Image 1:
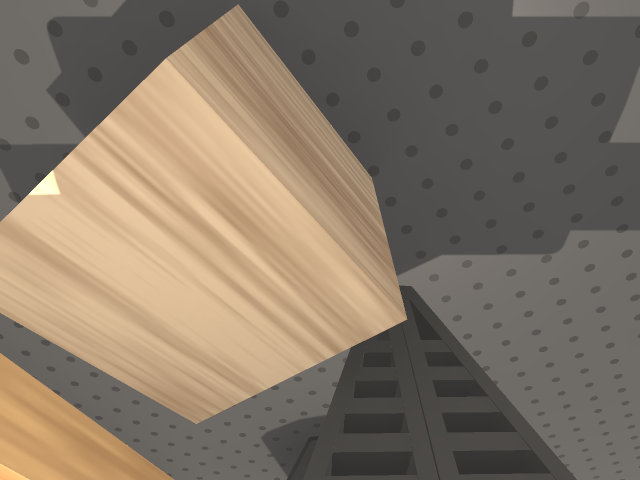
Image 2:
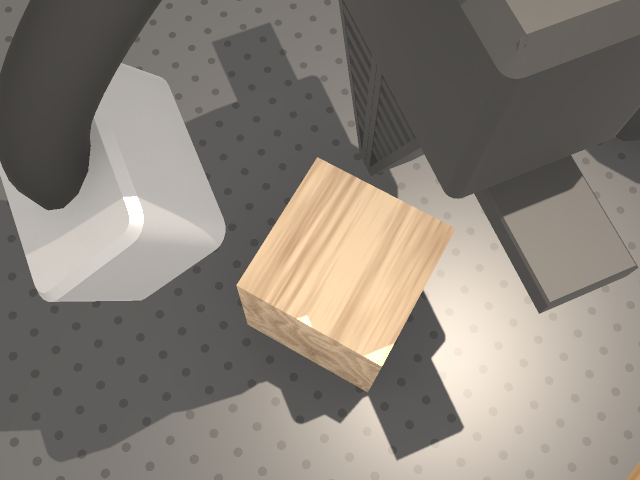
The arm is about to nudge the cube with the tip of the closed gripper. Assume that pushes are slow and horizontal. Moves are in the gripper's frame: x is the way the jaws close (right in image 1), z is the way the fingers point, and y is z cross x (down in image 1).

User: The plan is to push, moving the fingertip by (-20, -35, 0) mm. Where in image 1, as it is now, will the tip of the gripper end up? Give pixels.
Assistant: (284, 159)

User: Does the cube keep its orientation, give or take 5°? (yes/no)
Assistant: no

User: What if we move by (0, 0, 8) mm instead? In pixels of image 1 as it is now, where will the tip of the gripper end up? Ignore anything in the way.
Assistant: (383, 283)

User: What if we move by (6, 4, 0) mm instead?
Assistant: (413, 322)

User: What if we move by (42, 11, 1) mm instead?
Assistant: (562, 337)
